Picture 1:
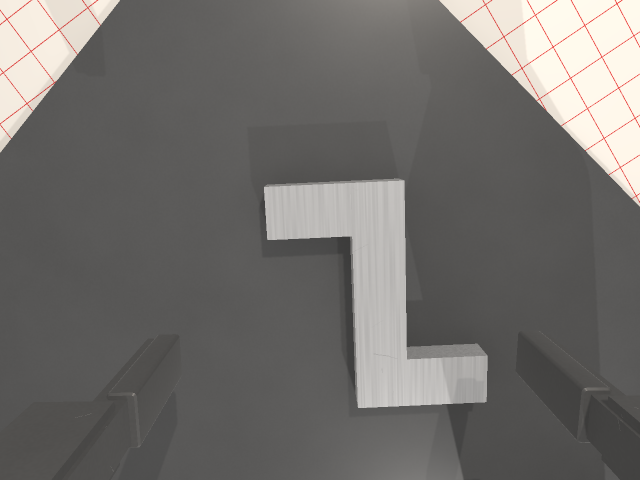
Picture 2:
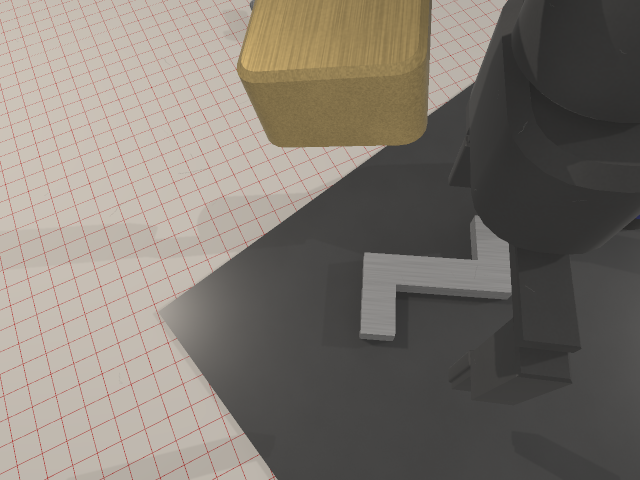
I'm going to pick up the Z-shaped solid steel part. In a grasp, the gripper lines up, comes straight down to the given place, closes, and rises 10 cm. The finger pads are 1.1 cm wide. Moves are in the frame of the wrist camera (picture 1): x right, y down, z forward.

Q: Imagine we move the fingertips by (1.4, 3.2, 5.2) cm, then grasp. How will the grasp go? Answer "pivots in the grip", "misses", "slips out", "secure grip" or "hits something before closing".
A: secure grip

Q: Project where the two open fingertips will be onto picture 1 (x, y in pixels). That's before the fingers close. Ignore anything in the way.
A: (250, 401) and (500, 399)

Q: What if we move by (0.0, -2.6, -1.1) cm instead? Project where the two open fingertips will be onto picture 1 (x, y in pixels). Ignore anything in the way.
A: (170, 273) and (531, 270)

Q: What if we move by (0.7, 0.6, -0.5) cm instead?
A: (198, 379) and (545, 375)
